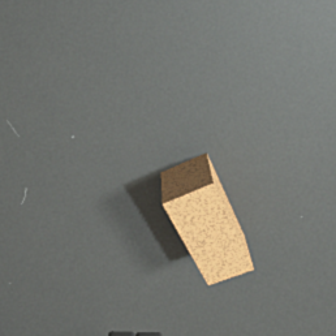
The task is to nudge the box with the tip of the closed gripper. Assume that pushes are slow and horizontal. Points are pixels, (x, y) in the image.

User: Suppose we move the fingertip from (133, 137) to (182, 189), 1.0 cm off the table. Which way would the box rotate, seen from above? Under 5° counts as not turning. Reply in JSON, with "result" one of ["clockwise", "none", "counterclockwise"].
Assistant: {"result": "none"}
